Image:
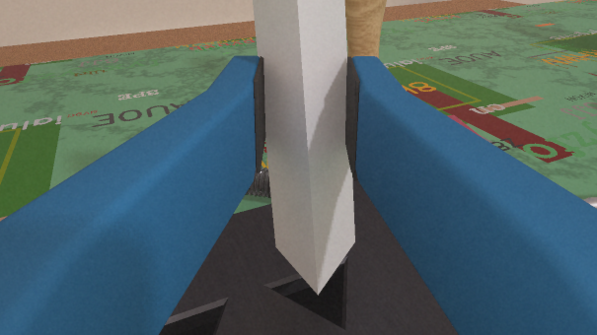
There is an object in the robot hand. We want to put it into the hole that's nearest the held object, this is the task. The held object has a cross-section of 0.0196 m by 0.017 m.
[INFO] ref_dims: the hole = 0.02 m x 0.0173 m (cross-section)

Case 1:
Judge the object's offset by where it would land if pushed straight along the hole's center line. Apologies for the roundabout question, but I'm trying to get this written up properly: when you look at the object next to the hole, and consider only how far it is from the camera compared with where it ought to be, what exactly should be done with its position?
Move it closer to the camera

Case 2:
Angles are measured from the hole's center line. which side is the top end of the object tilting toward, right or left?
left

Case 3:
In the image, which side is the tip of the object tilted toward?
Right

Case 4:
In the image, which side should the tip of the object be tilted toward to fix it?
Left

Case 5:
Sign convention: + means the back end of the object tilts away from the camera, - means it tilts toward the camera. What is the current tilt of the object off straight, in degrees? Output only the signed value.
+2

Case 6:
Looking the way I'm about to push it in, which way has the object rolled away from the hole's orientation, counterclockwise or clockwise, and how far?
Clockwise, 23°.

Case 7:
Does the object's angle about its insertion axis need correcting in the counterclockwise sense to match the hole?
Yes.

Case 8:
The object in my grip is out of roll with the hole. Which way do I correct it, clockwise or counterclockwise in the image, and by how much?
Counterclockwise, by 23°.
